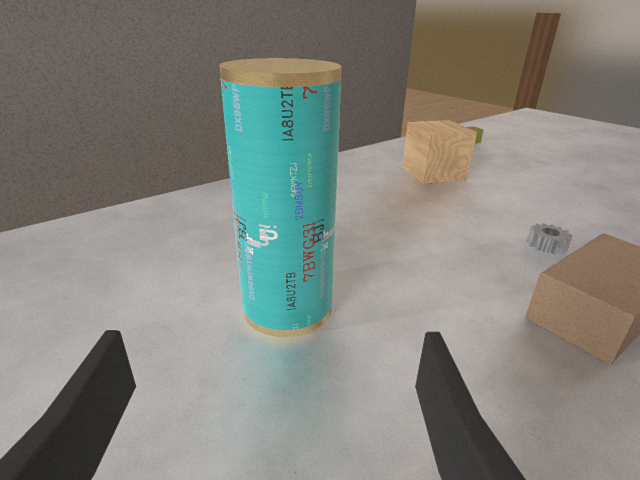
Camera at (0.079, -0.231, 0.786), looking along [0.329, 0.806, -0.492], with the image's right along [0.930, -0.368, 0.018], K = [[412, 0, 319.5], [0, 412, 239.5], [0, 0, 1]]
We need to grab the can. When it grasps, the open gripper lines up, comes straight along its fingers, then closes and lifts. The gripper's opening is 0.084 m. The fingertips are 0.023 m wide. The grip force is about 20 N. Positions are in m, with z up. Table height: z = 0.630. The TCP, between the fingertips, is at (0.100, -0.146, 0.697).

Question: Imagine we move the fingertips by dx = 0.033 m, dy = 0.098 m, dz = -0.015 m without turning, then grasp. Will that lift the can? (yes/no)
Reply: yes

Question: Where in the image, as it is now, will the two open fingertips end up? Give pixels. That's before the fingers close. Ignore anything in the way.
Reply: (204, 234) and (364, 236)

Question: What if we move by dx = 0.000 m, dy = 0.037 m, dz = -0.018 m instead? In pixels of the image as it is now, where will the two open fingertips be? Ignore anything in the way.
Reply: (139, 326) and (359, 327)

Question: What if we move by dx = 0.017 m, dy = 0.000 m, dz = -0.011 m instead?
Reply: (195, 371) and (461, 371)

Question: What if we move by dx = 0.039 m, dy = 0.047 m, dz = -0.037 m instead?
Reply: (240, 325) and (424, 326)

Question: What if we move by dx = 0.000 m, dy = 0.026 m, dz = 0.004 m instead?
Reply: (126, 298) and (377, 299)
